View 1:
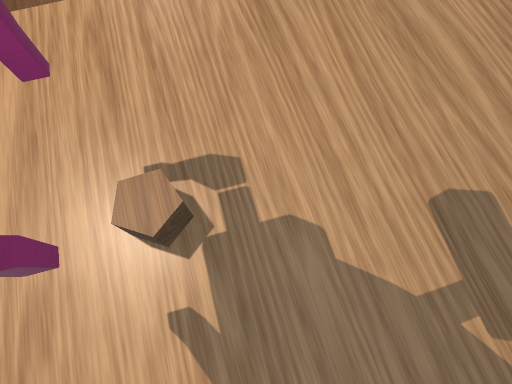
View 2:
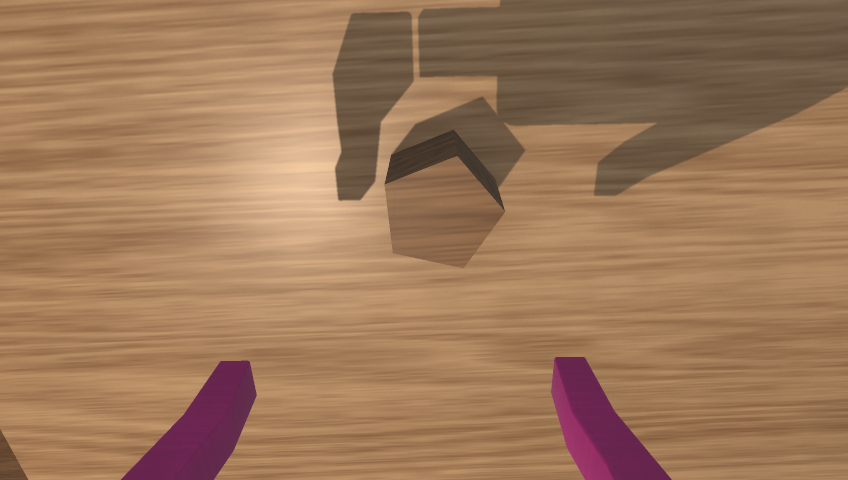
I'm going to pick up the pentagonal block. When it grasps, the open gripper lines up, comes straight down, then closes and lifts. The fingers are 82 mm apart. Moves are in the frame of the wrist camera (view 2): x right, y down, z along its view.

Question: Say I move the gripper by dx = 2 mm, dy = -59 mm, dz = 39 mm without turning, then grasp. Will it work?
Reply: Yes.

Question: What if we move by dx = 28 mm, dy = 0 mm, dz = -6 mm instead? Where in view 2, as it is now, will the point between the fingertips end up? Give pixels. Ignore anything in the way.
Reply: (506, 383)

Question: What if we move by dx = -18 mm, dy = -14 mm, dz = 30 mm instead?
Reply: (350, 312)

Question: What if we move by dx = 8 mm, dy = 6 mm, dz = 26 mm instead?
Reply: (428, 374)

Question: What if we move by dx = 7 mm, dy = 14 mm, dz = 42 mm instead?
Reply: (427, 385)

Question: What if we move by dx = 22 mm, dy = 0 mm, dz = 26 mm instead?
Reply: (473, 356)

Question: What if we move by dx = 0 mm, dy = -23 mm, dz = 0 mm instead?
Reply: (402, 293)

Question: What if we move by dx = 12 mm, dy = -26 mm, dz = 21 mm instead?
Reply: (444, 278)
